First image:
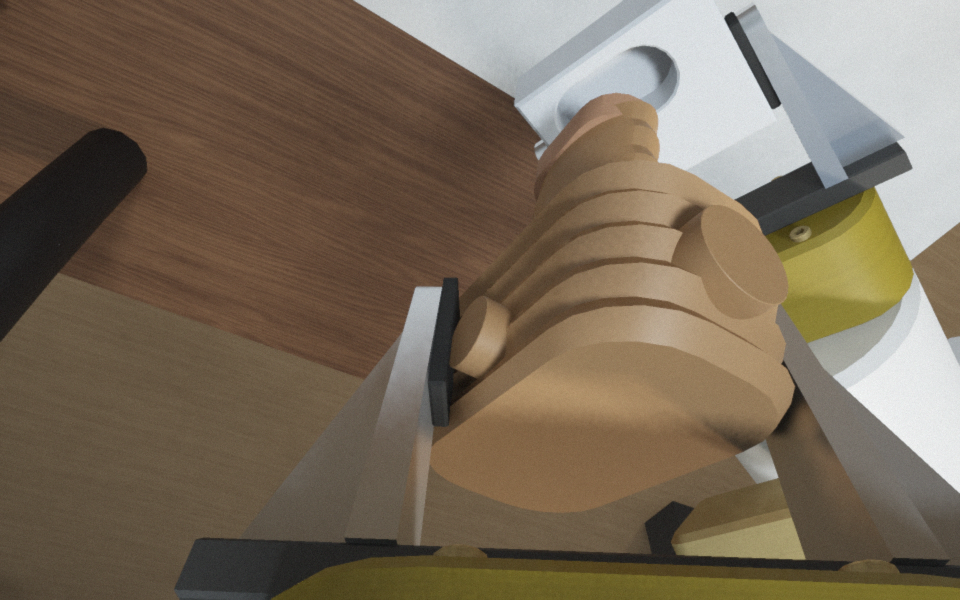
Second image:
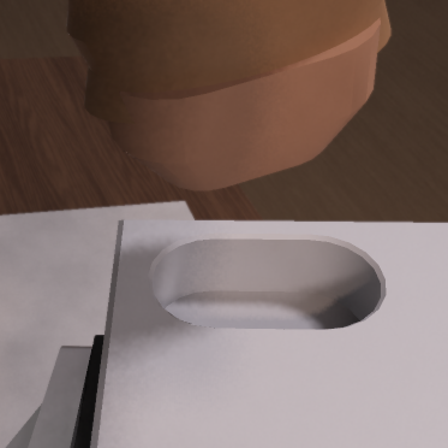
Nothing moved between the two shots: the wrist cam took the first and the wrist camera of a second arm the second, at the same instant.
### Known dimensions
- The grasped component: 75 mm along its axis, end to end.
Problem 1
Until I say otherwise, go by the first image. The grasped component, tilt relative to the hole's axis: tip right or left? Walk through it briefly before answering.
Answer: Tip at [594, 133]
50 mm back along its center line: [585, 310]
If it were straight, that would be at [606, 292]
The difference has a component of 23.9 px left
At about 6.19 px/mm, that's 23.9 / 6.19 = 3.9 mm
Its tail end leans asin(3.9 / 50) = 4° that way, so its tip points right
Final answer: right
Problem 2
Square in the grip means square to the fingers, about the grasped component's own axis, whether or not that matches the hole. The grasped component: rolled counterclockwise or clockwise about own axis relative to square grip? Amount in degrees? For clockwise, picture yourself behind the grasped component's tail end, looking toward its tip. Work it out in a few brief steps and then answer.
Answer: Across its tip, its midline runs from [573, 120] to [615, 146]
Square in the fingers, that would run from [568, 131] to [621, 135]
So it's rolled about 31° clockwise
Final answer: clockwise, 31 degrees
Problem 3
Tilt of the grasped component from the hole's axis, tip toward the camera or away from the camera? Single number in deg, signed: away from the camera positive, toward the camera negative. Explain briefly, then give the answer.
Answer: If it were straight, the grasped component would be seen about 30° from end-on
It's seen about 35° from end-on
Its tail end leans 35 - 30 = 5° away from the camera, so its tip points toward the camera
Final answer: -5
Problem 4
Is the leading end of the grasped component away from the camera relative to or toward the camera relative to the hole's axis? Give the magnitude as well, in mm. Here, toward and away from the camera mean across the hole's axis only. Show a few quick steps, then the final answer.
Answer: The first image: tip at [594, 133], hole at [614, 99]
The second image: tip at [242, 148], hole at [266, 278]
Let g be the gap along the axis, d the offset away from the first image's camera, and s the offset to the right in the first image
s ≈ -5.2 mm
In the first image it looks 6.3 mm out along the axis: 0.45 g + 0.89 d + 0.03 s = 6.3
In the second image it looks 14.7 mm out along the axis: 0.74 g - 0.63 d - 0.21 s = 14.7
Solving: g = 17.2 mm, d = -1.4 mm
Final answer: toward, 1.4 mm
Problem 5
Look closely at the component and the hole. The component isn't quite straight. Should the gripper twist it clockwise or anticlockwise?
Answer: clockwise
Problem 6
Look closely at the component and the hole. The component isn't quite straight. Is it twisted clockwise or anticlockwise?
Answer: anticlockwise
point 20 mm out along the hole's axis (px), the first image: [620, 142]
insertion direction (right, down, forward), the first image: [0.10, -0.70, 0.70]
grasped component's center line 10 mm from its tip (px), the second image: [239, 68]
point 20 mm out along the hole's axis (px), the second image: [282, 143]
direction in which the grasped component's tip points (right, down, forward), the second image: [0.12, 0.63, 0.77]
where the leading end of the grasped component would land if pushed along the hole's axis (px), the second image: [234, 259]
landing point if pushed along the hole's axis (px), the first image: [592, 97]
